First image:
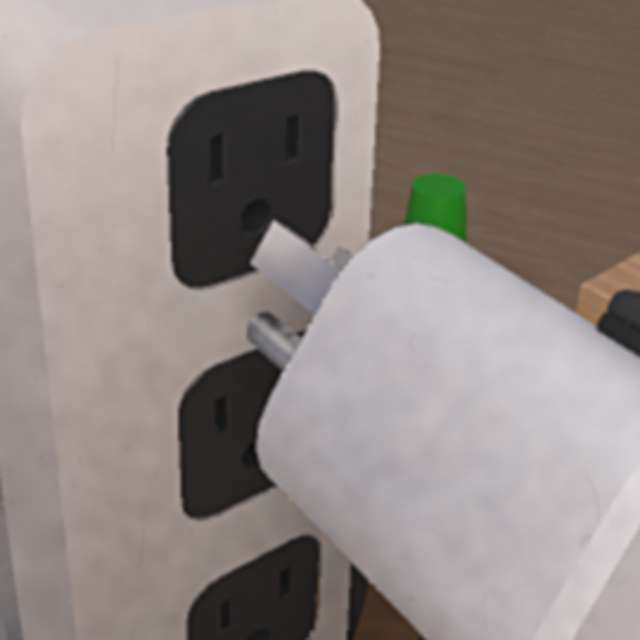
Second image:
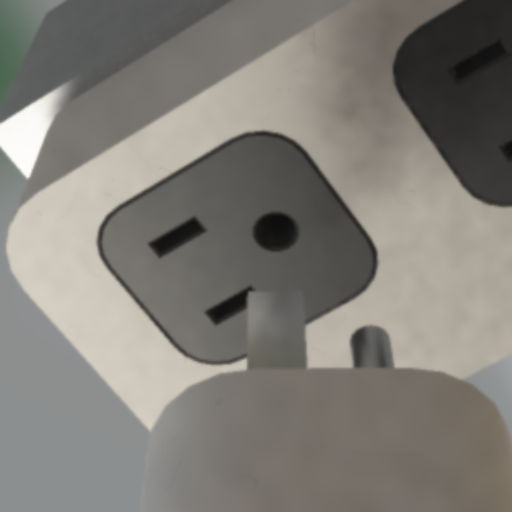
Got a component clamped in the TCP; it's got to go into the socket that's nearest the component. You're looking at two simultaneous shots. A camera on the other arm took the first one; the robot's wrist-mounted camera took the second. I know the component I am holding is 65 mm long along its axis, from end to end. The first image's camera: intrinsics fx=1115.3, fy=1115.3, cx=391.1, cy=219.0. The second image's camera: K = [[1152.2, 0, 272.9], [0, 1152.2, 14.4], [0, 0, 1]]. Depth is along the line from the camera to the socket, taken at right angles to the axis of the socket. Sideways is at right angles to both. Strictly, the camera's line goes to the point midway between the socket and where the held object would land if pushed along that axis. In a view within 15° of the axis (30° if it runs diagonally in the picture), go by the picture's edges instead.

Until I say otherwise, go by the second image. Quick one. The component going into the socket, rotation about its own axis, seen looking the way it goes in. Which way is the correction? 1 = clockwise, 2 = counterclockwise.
2
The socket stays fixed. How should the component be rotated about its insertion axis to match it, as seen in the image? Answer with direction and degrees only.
counterclockwise 34 degrees
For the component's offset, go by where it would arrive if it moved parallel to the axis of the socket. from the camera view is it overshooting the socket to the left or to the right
to the right
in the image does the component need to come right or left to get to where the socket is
left
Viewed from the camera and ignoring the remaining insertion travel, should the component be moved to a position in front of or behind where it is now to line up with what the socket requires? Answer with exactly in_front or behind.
in_front
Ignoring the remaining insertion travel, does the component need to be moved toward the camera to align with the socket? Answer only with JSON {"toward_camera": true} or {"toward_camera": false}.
{"toward_camera": true}
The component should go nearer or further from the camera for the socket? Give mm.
Nearer, 1 mm.
